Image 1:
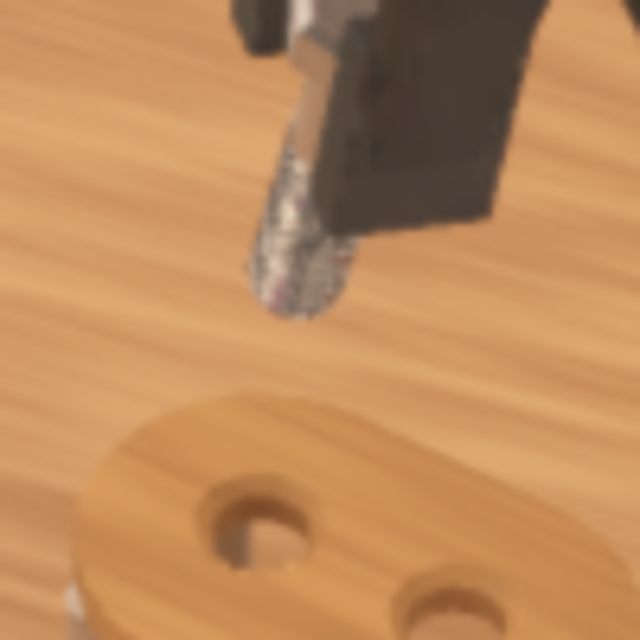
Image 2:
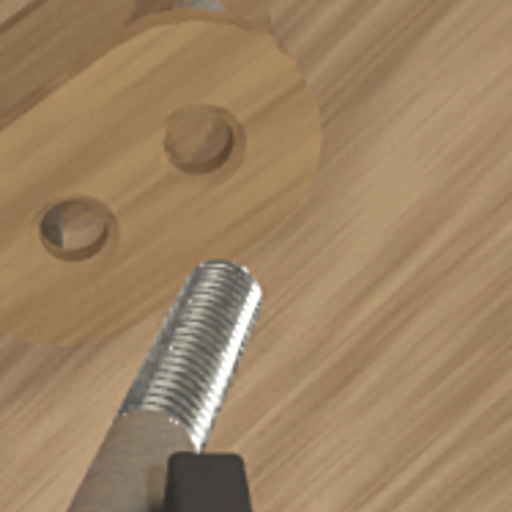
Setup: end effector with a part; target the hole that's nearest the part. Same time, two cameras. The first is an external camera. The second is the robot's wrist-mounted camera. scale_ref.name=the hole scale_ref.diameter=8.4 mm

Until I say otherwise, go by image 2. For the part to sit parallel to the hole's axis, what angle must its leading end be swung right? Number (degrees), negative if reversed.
-20

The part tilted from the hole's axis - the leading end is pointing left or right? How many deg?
20° right

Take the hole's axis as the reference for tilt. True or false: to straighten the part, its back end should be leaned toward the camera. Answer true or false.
false

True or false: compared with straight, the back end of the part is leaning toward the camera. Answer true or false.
true

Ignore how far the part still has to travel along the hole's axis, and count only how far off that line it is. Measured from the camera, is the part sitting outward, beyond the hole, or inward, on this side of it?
Outward

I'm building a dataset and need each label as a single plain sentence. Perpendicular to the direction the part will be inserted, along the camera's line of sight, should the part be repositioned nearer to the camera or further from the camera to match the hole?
It should be repositioned nearer to the camera.
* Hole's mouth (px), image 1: [260, 523]
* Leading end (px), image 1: [295, 276]
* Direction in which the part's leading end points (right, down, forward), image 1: [-0.12, 0.43, 0.90]
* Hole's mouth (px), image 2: [200, 147]
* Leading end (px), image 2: [224, 293]
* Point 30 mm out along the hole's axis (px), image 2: [239, 273]
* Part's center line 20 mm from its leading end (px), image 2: [173, 402]
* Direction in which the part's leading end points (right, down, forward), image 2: [0.33, -0.30, 0.90]
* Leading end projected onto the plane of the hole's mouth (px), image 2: [187, 164]
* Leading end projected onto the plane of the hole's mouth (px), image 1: [292, 528]
